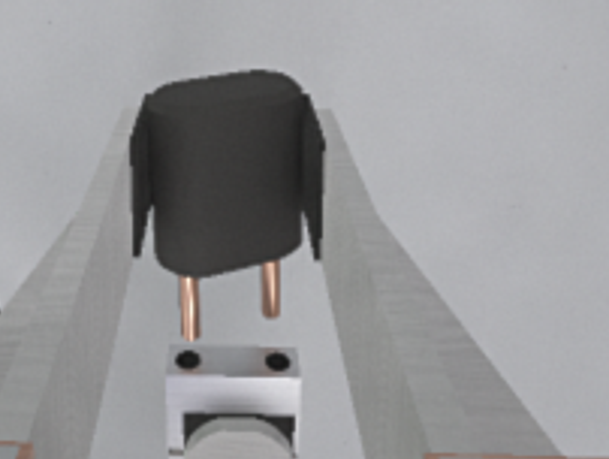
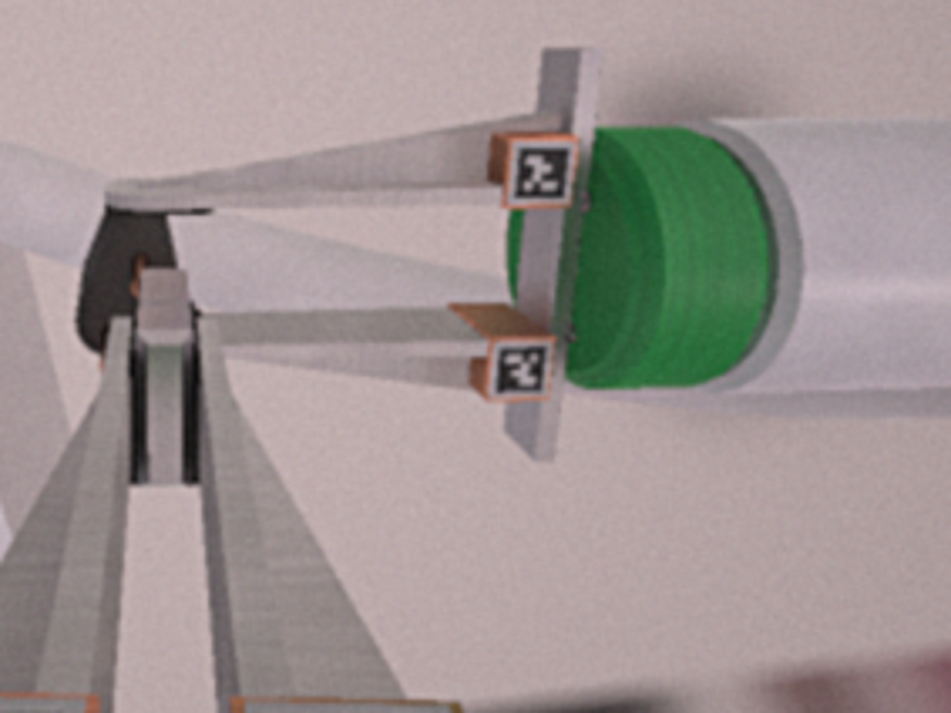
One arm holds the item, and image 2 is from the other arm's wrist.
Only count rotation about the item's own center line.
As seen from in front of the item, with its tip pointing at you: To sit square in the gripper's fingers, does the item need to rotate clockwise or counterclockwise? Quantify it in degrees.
counterclockwise, 21.9°

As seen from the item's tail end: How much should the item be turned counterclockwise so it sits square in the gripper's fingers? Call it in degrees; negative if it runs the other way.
-21.9

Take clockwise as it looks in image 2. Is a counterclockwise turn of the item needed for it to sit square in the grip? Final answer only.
yes

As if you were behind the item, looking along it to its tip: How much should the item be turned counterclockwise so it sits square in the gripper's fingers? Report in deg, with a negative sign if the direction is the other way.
-21.9
